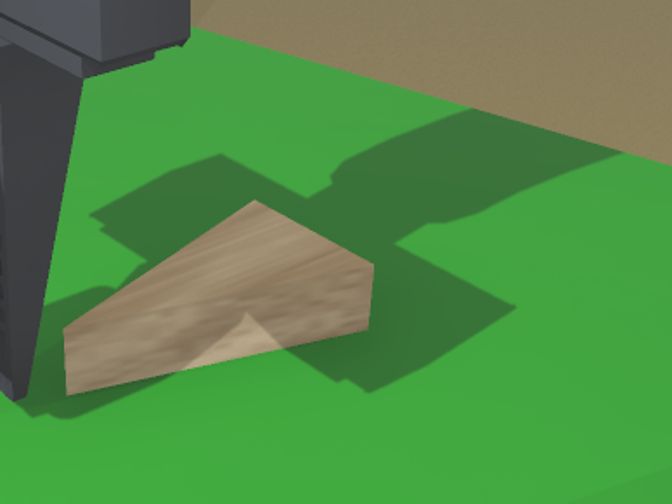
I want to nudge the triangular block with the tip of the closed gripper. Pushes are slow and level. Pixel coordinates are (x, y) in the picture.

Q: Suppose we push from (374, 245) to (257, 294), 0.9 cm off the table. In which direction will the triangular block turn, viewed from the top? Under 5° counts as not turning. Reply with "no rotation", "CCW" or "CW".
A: no rotation
